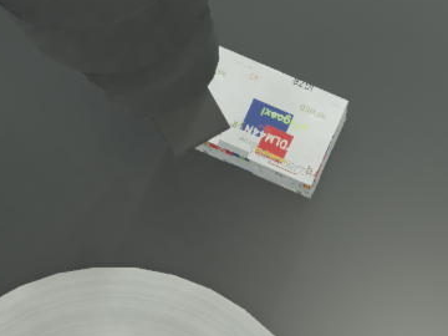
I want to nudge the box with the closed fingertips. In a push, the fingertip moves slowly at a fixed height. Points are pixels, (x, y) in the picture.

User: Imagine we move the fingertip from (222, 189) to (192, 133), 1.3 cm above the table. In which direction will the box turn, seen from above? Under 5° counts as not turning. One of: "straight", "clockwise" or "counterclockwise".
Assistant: clockwise
